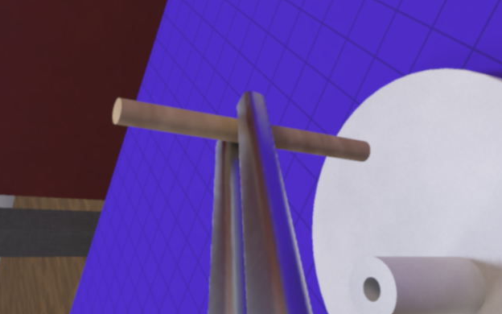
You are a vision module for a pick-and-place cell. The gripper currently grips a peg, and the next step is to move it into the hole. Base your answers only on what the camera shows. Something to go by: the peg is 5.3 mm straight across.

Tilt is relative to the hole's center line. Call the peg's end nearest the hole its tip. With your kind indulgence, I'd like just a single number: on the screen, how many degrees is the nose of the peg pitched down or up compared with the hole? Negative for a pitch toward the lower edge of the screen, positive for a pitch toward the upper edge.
-2.1°

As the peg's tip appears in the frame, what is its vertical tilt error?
Tip tilted down

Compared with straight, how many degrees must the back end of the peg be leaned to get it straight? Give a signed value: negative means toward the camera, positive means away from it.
-1.9°

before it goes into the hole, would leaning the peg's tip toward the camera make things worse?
yes

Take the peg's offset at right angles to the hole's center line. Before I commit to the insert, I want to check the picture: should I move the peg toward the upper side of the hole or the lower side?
Move it toward the lower side in the picture.
